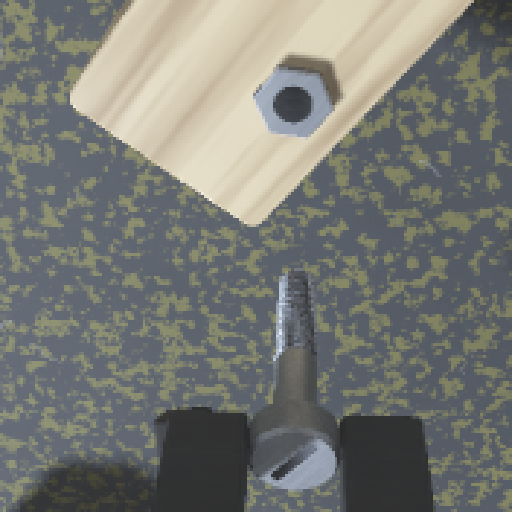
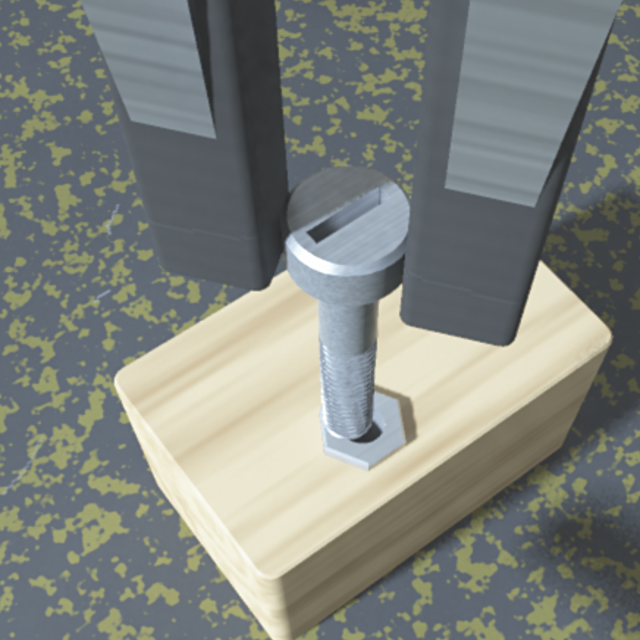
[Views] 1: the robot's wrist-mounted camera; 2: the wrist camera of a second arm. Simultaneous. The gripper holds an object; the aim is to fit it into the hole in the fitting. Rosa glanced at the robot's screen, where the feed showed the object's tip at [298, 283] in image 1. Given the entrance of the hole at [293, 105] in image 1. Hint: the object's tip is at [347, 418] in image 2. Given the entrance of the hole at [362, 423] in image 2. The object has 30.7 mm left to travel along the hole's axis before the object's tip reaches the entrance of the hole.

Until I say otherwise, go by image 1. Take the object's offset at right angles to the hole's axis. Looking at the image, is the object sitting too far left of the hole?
No

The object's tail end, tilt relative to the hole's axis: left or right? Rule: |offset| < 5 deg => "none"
none

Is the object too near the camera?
No
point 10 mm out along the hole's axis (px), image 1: [292, 130]
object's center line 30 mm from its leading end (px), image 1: [294, 430]
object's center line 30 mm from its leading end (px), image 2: [348, 254]
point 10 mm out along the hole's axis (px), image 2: [363, 390]
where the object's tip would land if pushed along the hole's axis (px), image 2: [346, 518]
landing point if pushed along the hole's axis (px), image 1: [300, 183]
